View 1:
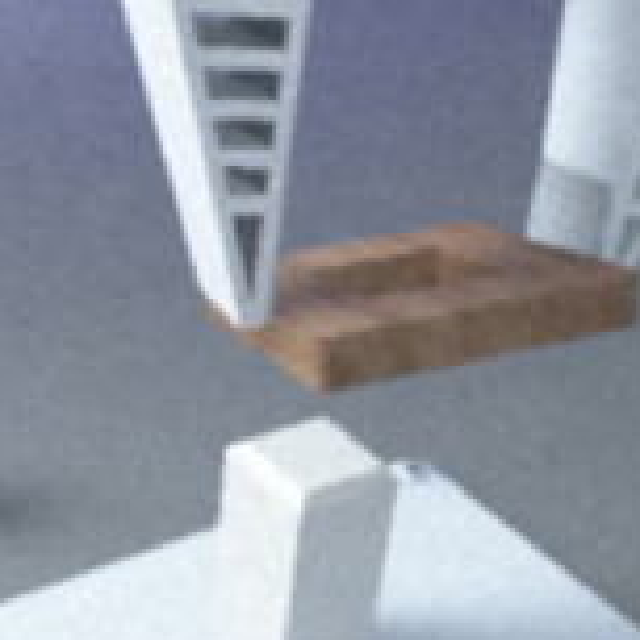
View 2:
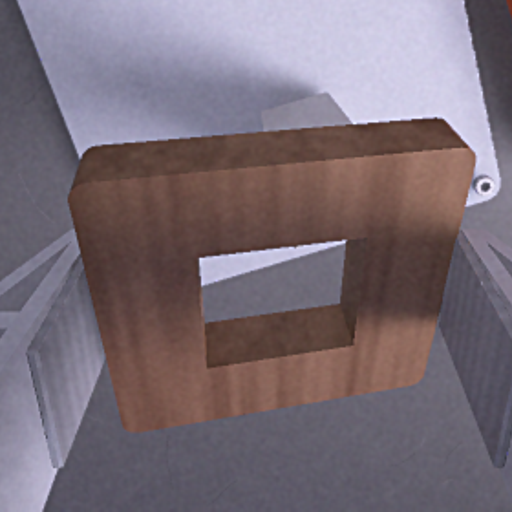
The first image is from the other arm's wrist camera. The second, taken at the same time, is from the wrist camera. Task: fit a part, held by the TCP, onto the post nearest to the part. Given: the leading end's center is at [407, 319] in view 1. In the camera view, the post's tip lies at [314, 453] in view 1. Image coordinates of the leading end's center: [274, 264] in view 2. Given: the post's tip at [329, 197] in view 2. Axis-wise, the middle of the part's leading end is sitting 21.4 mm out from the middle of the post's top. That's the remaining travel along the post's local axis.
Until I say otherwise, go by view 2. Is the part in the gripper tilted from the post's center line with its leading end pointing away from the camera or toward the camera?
Toward
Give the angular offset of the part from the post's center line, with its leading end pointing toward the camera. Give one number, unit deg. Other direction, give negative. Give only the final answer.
+17
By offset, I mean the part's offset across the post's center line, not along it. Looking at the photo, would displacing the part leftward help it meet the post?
No
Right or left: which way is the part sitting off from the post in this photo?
left
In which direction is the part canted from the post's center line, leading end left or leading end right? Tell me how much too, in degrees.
Left, 2°
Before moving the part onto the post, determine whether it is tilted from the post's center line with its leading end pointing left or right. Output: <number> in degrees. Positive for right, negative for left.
-2
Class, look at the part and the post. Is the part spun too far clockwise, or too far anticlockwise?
clockwise
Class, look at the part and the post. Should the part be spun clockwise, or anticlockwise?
anticlockwise
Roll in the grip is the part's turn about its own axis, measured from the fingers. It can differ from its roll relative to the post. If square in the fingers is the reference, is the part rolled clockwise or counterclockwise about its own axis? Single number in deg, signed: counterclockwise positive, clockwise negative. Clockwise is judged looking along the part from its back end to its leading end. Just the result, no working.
-1
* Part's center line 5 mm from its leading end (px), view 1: [405, 285]
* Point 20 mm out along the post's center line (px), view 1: [329, 336]
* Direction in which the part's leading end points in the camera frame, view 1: [0.10, 0.92, 0.37]
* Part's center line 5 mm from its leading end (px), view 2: [280, 293]
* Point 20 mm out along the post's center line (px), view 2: [352, 255]
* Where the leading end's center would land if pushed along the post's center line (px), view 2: [267, 199]
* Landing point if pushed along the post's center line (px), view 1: [386, 443]
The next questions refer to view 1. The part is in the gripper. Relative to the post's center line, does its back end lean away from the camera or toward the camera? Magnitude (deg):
Away, 12°
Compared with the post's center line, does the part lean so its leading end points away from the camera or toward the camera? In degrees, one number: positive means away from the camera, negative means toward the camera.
-12
